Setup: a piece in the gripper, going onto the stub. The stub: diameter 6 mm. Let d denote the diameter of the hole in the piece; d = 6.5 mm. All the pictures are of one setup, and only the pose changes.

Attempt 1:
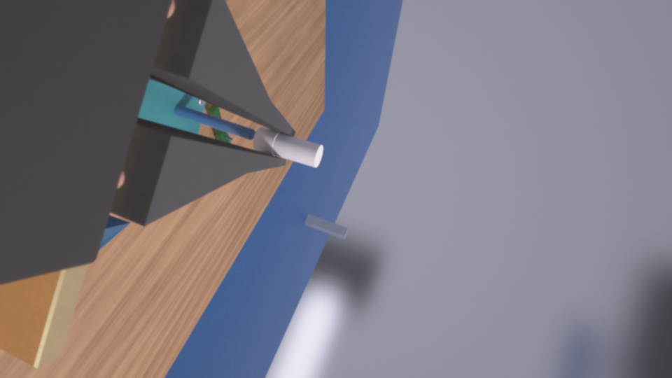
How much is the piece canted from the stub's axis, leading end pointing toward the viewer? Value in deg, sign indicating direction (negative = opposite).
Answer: 0.1

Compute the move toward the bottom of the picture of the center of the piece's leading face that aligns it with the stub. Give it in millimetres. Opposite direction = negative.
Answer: -0.9

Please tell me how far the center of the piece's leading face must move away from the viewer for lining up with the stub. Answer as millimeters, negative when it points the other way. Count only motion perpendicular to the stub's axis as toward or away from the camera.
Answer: 1.7

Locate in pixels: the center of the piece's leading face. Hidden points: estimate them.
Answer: (258, 138)

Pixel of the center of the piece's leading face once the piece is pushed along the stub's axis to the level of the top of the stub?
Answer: (251, 136)

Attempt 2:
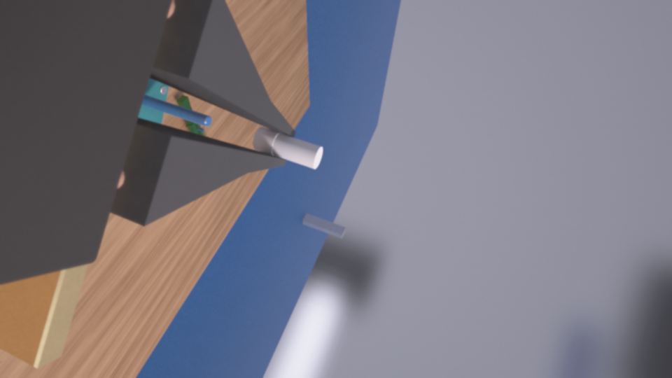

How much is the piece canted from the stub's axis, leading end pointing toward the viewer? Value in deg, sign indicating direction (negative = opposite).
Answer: 0.0

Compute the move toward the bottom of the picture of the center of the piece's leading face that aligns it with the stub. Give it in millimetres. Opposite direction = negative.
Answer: 0.0

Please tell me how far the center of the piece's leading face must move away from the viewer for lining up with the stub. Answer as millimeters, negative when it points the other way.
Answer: 0.0

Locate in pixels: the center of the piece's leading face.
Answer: (258, 138)

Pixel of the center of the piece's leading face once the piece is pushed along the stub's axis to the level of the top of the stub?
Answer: (209, 121)

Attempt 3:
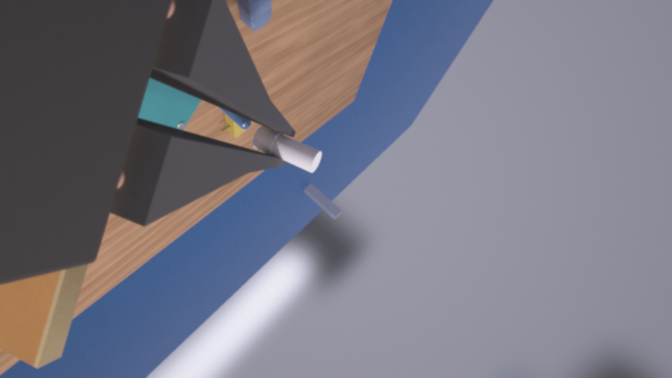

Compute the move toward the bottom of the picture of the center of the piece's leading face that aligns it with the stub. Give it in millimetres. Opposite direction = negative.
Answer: -0.1

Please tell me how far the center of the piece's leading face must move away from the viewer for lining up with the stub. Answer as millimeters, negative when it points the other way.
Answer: -2.3

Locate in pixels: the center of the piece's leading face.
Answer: (259, 136)

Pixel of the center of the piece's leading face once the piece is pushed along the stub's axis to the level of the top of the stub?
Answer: (248, 127)

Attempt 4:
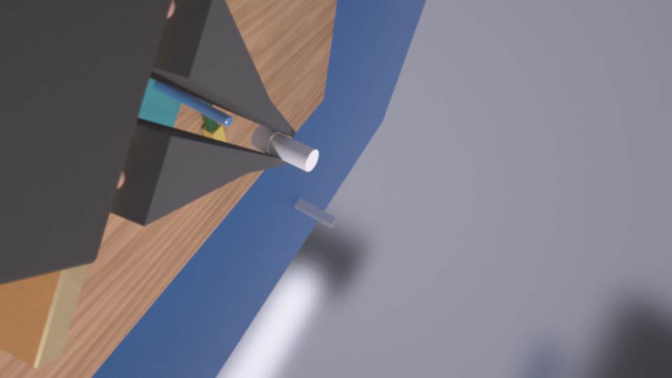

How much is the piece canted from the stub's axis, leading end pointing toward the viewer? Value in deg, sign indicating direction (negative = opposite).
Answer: -9.9

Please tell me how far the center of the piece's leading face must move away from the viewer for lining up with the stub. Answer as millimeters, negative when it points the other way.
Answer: -3.9

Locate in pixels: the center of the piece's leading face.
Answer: (258, 136)

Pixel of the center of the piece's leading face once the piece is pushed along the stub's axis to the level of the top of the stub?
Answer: (233, 122)

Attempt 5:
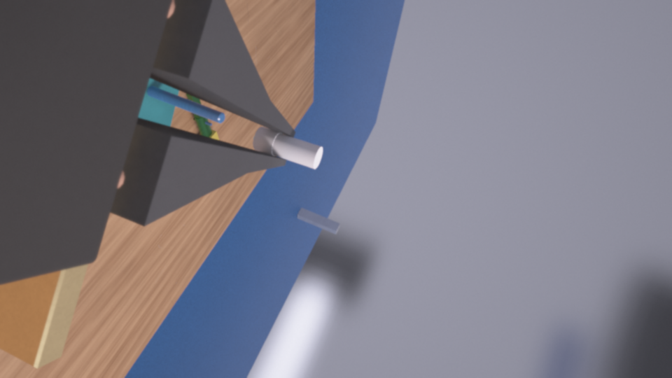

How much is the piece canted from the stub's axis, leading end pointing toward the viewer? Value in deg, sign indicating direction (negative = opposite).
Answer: -0.8

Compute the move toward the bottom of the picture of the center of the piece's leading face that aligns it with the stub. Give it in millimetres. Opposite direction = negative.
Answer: -2.8

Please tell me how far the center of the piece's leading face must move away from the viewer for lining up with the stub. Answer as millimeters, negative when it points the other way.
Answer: 3.4

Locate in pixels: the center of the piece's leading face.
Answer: (258, 138)

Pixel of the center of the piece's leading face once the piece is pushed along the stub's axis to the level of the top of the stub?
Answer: (217, 122)

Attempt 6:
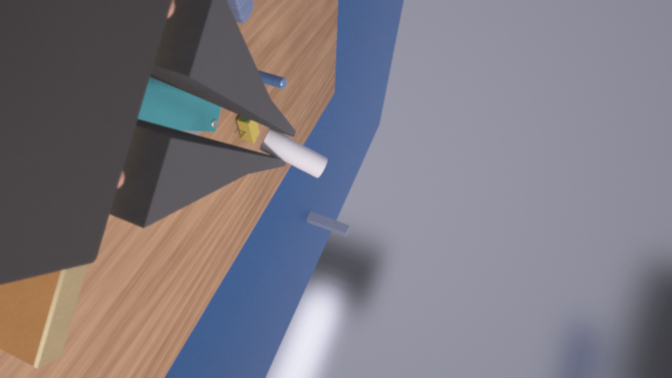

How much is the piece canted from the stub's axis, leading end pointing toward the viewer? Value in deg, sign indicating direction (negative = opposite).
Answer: 23.4

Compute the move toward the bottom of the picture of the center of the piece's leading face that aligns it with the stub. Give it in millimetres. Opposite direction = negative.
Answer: -29.0

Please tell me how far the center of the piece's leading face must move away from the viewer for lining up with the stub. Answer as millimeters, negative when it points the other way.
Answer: 12.3

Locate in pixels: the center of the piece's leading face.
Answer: (264, 137)

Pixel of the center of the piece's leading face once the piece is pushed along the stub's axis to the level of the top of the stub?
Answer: (259, 136)

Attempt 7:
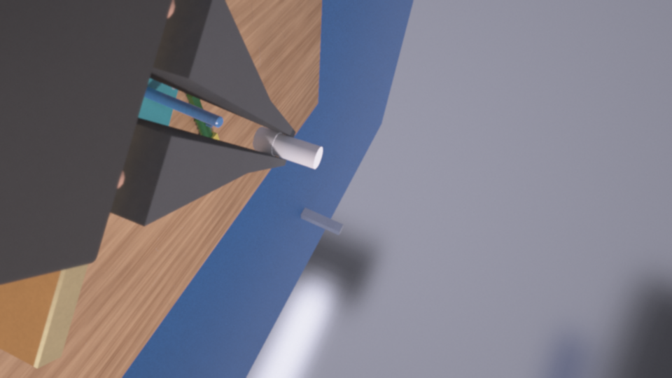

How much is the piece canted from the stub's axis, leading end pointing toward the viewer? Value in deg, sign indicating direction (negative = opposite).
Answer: -0.2

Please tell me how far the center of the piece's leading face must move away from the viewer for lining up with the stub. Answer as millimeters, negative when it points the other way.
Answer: -3.9

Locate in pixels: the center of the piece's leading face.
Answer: (258, 138)

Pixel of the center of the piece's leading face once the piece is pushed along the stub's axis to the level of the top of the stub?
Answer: (224, 123)

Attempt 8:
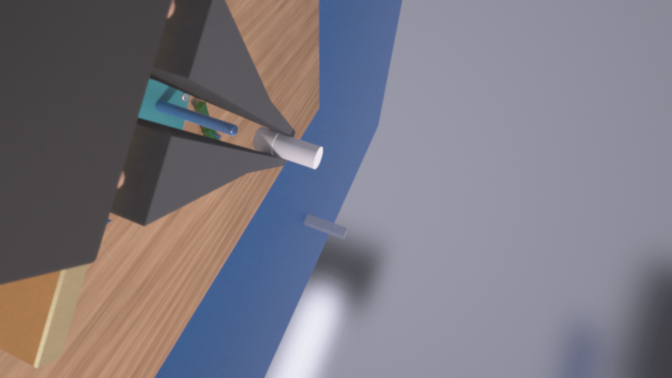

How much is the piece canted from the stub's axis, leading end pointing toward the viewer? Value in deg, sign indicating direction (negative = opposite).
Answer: 0.0

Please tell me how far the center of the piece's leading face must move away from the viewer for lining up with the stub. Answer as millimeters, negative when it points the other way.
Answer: -3.6

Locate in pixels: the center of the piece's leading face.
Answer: (258, 138)

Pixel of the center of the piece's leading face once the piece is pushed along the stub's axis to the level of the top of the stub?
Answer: (238, 131)
